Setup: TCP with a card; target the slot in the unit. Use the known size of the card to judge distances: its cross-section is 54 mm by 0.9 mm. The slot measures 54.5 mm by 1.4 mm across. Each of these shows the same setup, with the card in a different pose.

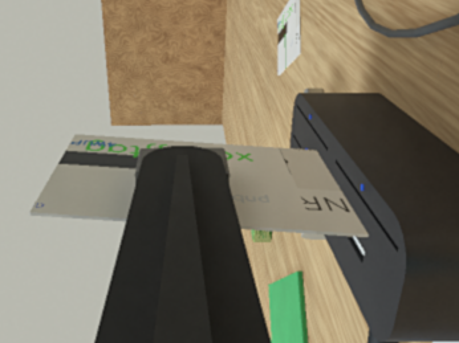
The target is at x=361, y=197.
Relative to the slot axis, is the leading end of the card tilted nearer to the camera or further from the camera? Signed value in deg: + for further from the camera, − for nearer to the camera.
+1
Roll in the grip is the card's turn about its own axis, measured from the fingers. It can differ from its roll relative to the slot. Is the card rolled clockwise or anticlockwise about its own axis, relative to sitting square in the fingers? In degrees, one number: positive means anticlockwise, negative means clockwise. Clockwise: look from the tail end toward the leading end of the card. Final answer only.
0
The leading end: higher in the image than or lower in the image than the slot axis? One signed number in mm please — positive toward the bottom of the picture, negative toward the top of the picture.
-3
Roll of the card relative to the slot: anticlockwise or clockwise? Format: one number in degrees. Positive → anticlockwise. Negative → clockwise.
0
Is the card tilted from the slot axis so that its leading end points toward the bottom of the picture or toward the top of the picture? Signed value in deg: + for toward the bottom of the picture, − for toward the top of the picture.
+4

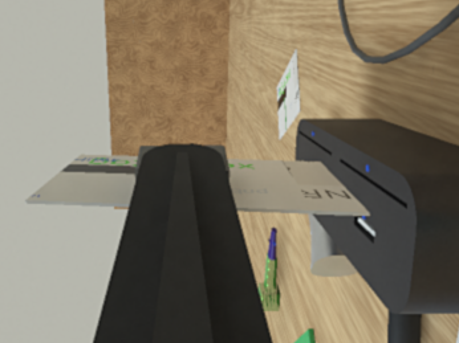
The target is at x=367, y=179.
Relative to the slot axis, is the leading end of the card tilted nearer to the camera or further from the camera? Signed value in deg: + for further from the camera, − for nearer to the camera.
-3
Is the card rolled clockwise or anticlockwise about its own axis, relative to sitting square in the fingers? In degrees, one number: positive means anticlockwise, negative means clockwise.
+11
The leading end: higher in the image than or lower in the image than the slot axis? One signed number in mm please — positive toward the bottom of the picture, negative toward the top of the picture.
+1
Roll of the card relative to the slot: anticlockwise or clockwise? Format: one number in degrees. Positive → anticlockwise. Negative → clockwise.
-1
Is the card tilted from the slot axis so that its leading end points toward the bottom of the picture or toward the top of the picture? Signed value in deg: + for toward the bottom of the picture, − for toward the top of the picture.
+2
